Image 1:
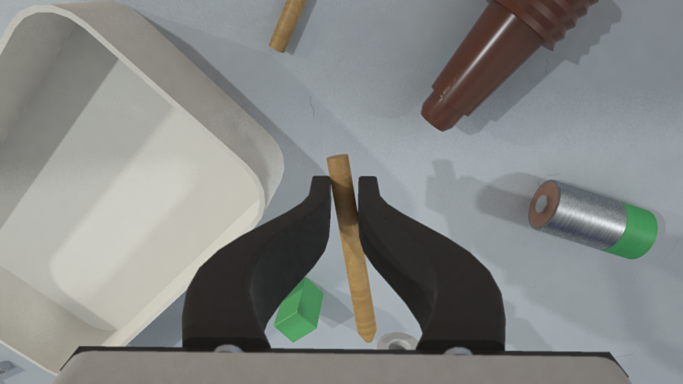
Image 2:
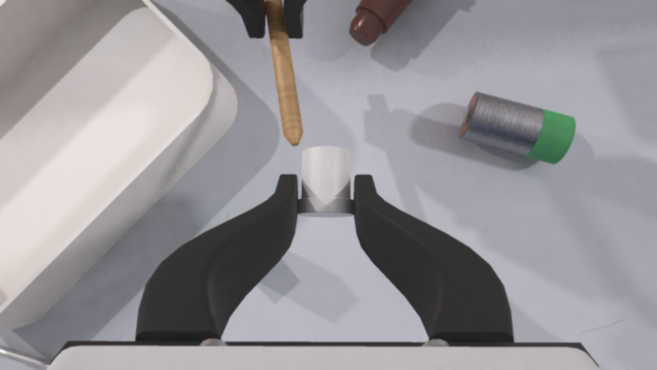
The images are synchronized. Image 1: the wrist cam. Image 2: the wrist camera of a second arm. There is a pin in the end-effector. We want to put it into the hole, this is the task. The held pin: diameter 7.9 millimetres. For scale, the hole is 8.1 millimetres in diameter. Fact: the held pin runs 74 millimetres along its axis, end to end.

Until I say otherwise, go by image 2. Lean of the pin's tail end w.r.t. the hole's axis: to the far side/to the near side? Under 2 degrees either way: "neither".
far side
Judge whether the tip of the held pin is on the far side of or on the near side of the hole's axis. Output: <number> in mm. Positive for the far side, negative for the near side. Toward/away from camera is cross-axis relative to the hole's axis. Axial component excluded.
1
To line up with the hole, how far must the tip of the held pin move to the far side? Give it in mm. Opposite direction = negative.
-1
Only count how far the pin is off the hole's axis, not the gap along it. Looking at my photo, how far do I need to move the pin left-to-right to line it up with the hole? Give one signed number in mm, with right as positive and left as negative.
+12 mm
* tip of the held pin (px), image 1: [368, 340]
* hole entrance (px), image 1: [399, 347]
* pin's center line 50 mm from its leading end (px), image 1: [348, 220]
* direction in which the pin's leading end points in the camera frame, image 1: [0.17, 0.96, 0.23]
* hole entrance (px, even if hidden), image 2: [326, 151]
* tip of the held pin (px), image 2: [295, 144]
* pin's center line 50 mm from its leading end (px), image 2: [278, 36]
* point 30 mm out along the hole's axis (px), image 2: [327, 76]
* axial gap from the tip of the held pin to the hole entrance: 3 mm
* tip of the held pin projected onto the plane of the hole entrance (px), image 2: [294, 151]
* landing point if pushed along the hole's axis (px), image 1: [368, 346]
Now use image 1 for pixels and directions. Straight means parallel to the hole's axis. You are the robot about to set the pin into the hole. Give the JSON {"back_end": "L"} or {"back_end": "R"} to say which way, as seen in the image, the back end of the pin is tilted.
{"back_end": "L"}
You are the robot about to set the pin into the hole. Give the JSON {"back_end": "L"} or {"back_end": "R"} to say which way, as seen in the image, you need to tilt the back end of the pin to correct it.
{"back_end": "R"}
